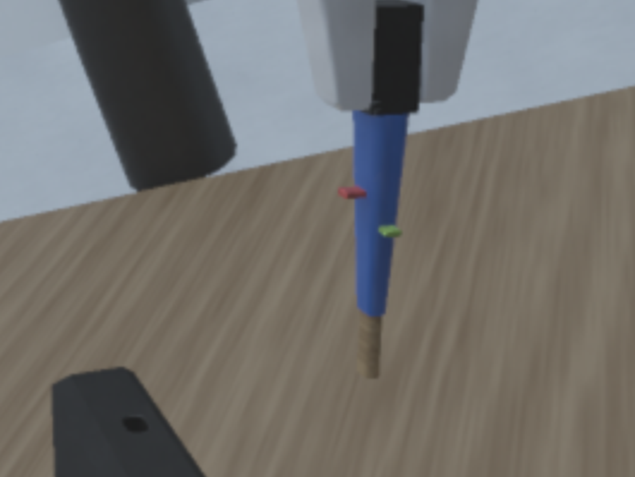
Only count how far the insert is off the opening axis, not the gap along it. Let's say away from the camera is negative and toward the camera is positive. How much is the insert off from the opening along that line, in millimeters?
-15 mm

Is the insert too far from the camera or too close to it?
Too far from the camera, by 15 mm.

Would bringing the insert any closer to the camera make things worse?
No

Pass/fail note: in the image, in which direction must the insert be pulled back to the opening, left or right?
Left

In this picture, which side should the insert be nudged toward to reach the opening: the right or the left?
It should be nudged toward the left.

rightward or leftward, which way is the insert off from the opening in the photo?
rightward
